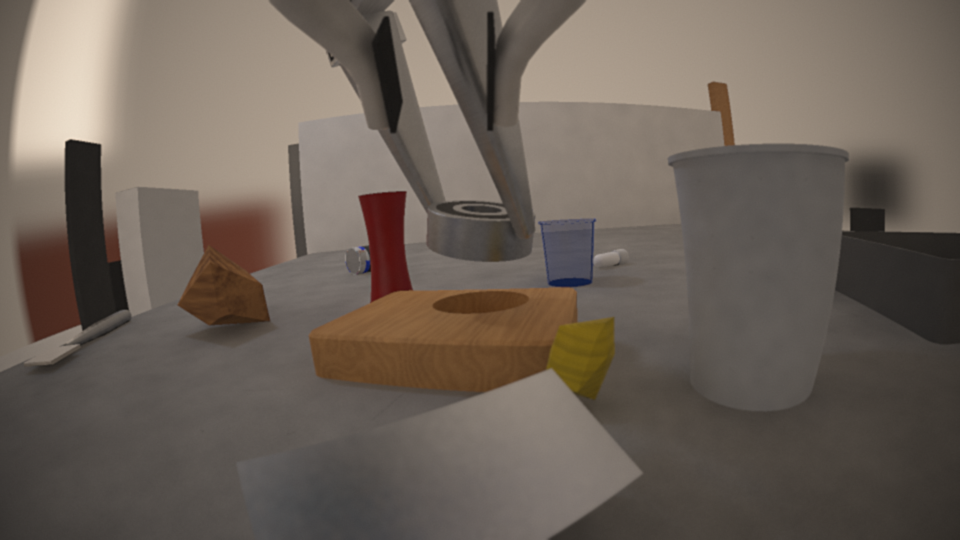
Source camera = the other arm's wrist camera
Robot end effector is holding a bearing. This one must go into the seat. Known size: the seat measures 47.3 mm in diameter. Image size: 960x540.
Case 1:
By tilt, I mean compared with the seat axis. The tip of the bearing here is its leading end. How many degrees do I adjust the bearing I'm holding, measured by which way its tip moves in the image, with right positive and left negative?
8°

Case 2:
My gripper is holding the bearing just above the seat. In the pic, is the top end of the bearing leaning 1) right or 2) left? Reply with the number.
1

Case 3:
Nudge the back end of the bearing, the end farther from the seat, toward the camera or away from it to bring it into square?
Away from it

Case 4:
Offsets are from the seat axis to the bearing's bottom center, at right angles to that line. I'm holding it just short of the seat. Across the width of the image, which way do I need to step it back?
To the left.

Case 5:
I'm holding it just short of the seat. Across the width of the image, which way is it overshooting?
To the right.

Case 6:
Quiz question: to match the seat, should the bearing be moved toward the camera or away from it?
Away from it

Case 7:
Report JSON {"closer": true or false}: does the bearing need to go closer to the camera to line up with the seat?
{"closer": false}

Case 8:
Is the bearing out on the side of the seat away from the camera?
No
